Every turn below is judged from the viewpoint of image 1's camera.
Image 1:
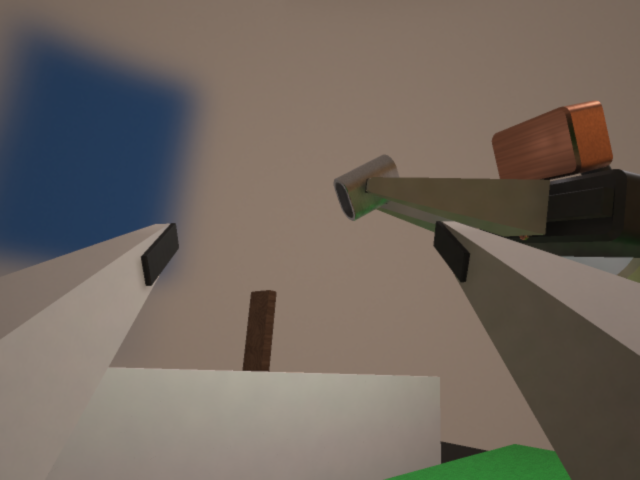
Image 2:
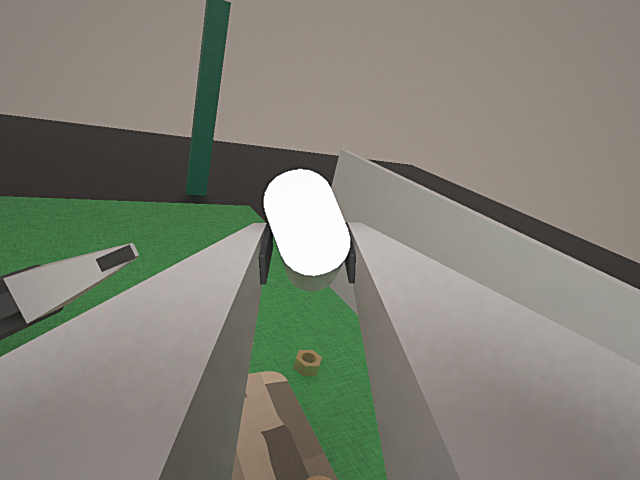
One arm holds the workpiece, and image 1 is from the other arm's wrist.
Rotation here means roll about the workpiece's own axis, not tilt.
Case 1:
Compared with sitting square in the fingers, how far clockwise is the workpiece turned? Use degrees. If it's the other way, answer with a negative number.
20.0
